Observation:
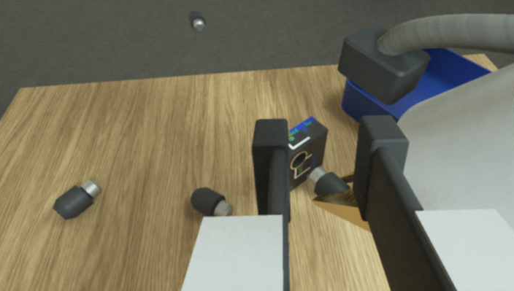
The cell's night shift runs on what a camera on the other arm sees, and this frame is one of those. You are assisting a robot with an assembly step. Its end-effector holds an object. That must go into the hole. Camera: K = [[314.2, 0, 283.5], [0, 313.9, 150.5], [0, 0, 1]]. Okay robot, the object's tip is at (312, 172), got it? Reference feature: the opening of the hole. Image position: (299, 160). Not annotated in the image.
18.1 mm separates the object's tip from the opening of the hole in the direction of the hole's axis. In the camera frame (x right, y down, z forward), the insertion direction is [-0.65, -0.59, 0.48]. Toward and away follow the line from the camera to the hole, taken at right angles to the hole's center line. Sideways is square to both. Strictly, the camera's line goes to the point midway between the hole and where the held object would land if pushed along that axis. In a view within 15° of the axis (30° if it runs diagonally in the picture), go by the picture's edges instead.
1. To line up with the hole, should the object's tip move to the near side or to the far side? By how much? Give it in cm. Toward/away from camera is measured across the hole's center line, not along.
0.00 cm

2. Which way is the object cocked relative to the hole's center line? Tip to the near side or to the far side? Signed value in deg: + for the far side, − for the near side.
0.0

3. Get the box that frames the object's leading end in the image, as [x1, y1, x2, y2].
[307, 167, 317, 178]

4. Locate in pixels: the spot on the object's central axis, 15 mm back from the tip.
(324, 183)

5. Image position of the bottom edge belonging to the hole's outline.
(292, 167)

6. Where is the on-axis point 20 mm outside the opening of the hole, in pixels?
(314, 174)

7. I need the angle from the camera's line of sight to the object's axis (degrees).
68.1°

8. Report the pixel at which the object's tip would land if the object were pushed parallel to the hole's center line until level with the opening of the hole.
(298, 160)
